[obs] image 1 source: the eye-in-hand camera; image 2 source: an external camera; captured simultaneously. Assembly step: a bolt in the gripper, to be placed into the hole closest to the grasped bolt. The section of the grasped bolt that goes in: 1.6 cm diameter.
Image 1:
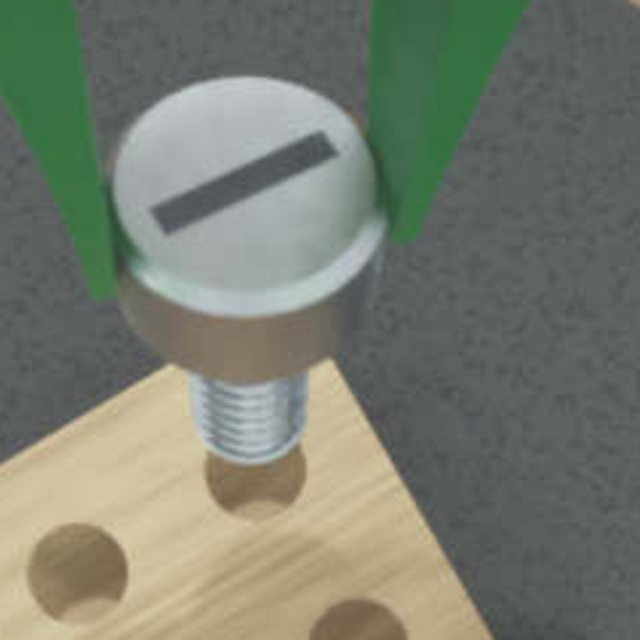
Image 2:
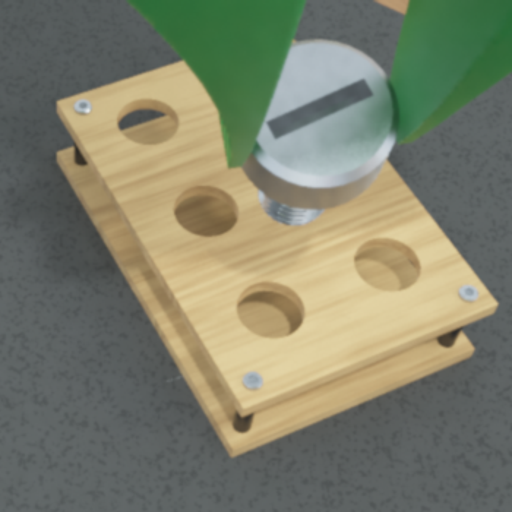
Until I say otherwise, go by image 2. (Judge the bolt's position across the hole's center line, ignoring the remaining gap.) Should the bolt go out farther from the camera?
No
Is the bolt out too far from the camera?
Yes
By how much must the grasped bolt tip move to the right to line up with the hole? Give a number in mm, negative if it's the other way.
1
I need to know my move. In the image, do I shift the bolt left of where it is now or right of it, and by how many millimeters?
Right of it, 1 mm
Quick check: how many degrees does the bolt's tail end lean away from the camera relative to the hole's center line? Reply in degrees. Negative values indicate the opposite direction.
-18
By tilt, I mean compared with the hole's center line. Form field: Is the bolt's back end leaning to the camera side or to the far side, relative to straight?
The back end leans 18° to the camera side.
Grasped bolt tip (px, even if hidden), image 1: (249, 416)
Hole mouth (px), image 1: (255, 469)
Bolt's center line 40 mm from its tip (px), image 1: (245, 203)
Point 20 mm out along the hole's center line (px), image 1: (249, 439)
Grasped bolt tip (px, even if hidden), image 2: (292, 194)
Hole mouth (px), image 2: (270, 309)
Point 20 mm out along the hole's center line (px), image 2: (282, 261)
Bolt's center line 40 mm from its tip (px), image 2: (317, 115)
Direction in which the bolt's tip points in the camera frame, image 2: [0.02, 0.25, 0.97]
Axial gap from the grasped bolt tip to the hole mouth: 42 mm
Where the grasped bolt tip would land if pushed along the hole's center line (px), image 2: (266, 302)
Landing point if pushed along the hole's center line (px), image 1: (261, 481)
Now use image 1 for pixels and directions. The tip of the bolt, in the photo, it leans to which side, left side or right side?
left
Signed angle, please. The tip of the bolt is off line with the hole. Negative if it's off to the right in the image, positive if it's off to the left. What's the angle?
2°
